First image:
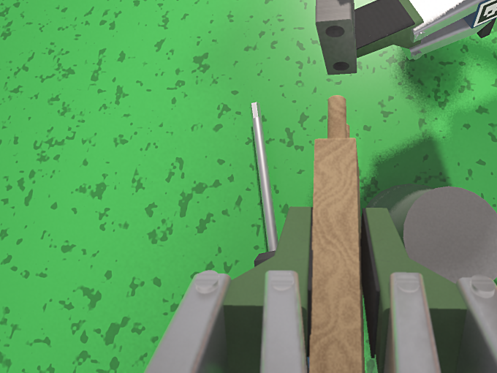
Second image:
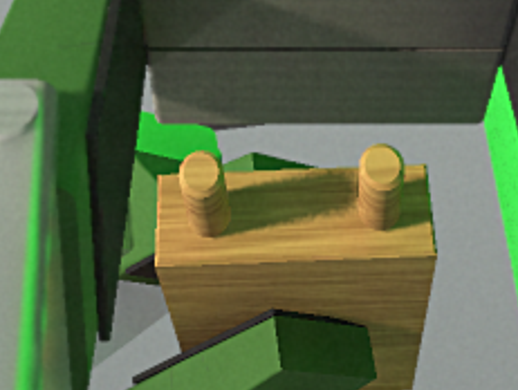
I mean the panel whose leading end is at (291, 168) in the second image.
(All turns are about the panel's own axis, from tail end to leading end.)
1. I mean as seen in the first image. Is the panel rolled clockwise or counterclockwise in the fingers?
counterclockwise
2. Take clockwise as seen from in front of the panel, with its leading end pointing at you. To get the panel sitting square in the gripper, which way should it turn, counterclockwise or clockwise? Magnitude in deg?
counterclockwise, 7.1 deg
